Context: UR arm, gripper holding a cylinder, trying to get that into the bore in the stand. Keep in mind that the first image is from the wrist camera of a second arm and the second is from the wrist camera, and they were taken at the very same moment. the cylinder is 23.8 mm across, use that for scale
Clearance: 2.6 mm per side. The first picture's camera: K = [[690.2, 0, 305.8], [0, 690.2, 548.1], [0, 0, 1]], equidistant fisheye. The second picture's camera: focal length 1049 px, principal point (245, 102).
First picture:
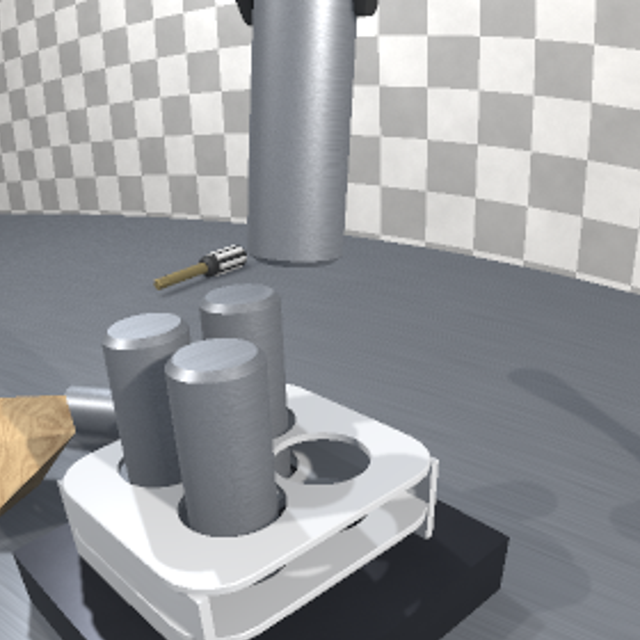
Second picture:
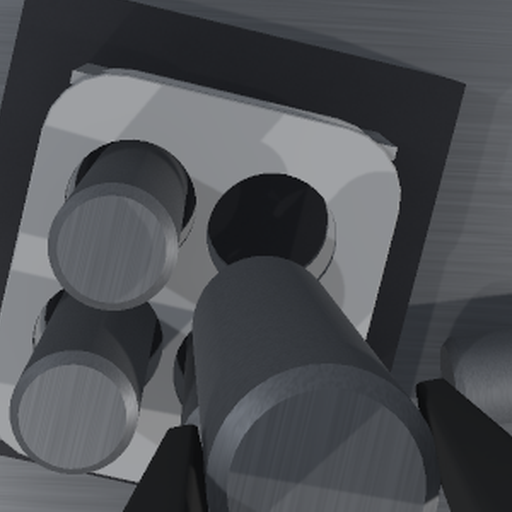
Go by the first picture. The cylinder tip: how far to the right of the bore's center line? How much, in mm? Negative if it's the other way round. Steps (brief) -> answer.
Tip at (294, 259), bore at (320, 457)
Gap along the axis ≈ 58.0 mm
Pushed straight in, it lands at (303, 455)
Its miss has a component of 16.5 px left
Scale that way ≈ 3.48 px/mm
Offset = 16.5 / 3.48 = 4.7 mm
Answer: -4.7
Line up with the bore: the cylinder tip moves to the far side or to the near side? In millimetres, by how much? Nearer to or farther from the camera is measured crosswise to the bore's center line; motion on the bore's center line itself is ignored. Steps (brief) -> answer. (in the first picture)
The first picture: tip at (294, 259), bore at (320, 457)
The second picture: tip at (262, 324), bore at (271, 237)
Let g be the gap along the axis, d the offset away from the first picture's camera, and s the offset to the right in the first picture
s ≈ -4.7 mm
In the first picture it looks 50.2 mm out along the axis: 0.86 g + 0.52 d + 0.01 s = 50.2
In the second picture it looks 13.8 mm out along the axis: 0.23 g - 0.91 d - 0.34 s = 13.8
Solving: g = 57.7 mm, d = 1.2 mm
Answer: 1.2 mm to the near side
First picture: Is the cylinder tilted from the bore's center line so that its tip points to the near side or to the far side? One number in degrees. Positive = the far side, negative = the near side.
-3
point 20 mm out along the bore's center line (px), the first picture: (318, 394)
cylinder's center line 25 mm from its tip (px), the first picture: (298, 161)
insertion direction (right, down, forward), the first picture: [0.04, 0.78, 0.63]
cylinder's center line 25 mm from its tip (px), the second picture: (278, 363)
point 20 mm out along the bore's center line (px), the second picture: (276, 259)
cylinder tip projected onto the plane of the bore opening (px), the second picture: (251, 245)
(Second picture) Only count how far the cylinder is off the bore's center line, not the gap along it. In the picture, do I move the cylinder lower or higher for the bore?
Move it higher in the picture.
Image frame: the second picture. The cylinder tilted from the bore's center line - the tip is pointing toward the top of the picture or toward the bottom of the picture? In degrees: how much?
5 deg down
